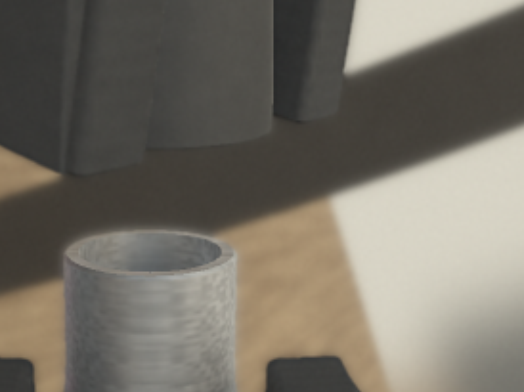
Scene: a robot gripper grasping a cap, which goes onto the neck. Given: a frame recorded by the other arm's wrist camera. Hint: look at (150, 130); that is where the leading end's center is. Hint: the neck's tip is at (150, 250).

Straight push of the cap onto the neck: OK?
Yes. It's lined up and straight, so push it straight on.
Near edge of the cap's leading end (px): (150, 152)
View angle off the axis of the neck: 74 degrees
